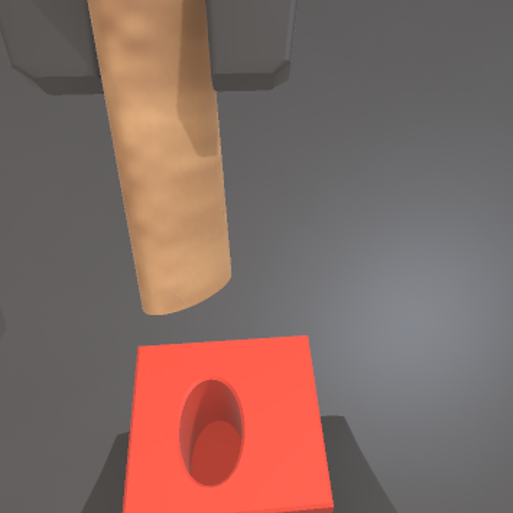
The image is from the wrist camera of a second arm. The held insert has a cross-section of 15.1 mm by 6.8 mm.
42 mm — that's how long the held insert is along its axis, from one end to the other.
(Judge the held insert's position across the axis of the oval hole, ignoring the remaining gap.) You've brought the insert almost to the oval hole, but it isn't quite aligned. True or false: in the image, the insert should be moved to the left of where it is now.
True

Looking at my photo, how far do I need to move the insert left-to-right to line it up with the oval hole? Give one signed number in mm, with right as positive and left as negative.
-1.1 mm

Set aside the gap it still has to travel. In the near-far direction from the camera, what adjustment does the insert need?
Move it nearer the camera.

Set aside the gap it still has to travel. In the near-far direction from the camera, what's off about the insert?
It's too far from the camera.

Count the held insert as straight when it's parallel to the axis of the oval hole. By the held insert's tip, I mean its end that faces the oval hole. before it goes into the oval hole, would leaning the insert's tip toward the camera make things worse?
yes

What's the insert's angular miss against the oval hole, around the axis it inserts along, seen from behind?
28 degrees clockwise
